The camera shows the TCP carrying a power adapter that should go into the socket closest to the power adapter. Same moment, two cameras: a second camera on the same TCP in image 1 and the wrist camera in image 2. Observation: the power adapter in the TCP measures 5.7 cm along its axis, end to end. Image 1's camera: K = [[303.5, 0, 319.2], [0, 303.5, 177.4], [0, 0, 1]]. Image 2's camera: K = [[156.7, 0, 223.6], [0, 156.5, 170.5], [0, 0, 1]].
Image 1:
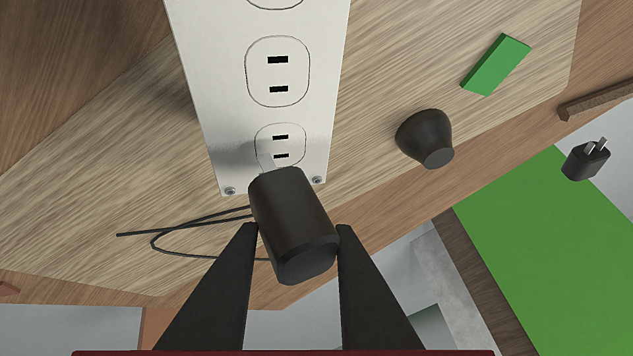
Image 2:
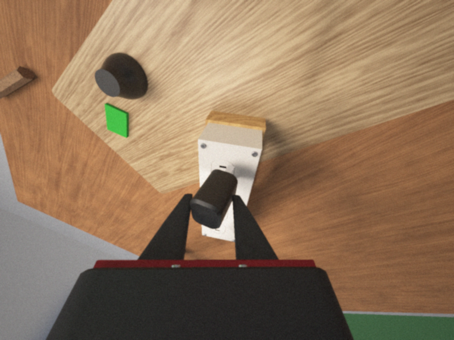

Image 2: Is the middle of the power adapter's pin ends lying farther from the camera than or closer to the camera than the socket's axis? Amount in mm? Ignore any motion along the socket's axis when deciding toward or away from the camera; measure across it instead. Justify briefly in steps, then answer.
Image 2: tip at (231, 170), socket at (222, 171)
Image 1: tip at (263, 163), socket at (280, 147)
Let g be the gap along the axis, d the offset away from image 2's camera, and s the offset to the right in image 2
s ≈ 8.4 mm
In image 2 it looks -3.0 mm out along the axis: 0.67 g + 0.74 d - 0.03 s = -3.0
In image 1 it looks 6.4 mm out along the axis: 0.71 g - 0.69 d - 0.16 s = 6.4
Solving: g = 3.9 mm, d = -7.2 mm
Answer: 7.2 mm closer
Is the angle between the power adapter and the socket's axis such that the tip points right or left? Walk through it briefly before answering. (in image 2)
Tip at (231, 170)
50 mm back along its center line: (208, 209)
If it were straight, that would be at (221, 212)
The difference has a component of 13.5 px left
At about 1.3 px/mm, that's 13.5 / 1.3 = 10.4 mm
Its rear end leans asin(10.4 / 50) = 12° that way, so its tip points right
Answer: Right
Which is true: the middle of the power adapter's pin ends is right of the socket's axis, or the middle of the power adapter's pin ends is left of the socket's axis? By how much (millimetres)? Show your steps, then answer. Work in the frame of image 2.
Tip at (231, 170), socket at (222, 171)
Gap along the axis ≈ 3.9 mm
Pushed straight in, it lands at (231, 168)
Its miss has a component of 8.2 px right
Scale that way ≈ 0.97 px/mm
Offset = 8.2 / 0.97 = 8.5 mm
Answer: 8.5 mm right
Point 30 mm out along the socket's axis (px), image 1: (290, 196)
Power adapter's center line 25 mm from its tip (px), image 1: (281, 202)
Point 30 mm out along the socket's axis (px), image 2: (216, 192)
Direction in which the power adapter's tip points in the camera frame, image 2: [0.38, -0.60, 0.70]
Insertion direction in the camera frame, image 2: [0.18, -0.64, 0.75]
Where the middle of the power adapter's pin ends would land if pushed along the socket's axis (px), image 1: (262, 157)
